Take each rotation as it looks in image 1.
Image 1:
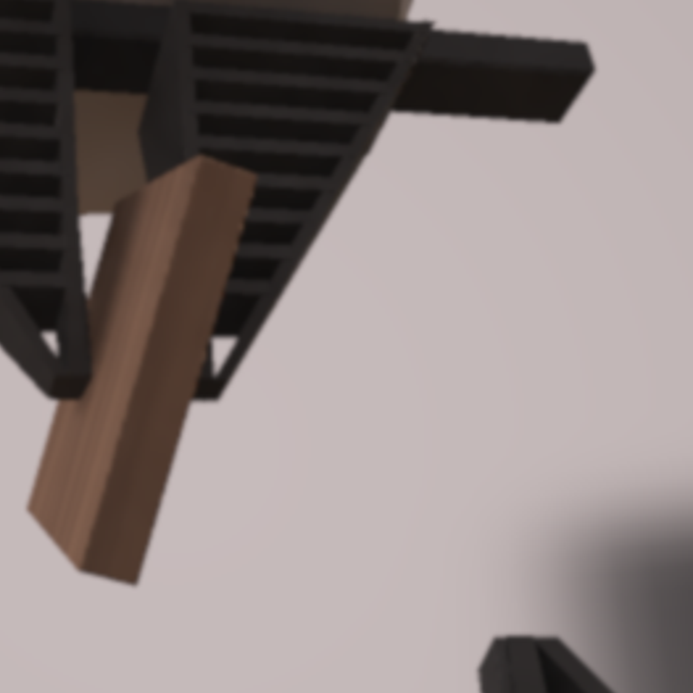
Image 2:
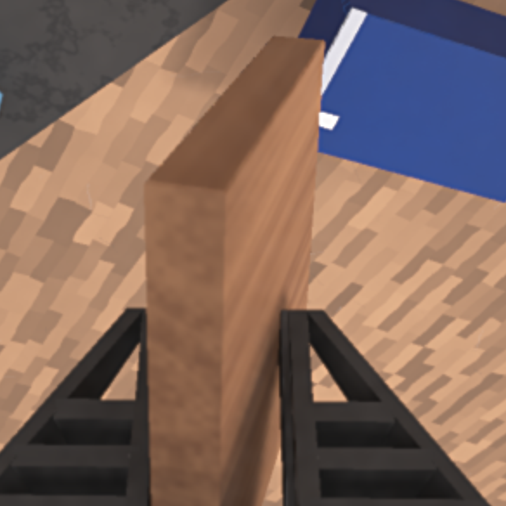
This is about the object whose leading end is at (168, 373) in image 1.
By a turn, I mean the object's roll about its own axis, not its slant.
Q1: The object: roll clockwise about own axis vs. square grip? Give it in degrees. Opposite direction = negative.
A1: 15
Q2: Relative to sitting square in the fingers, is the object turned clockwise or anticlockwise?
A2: Clockwise
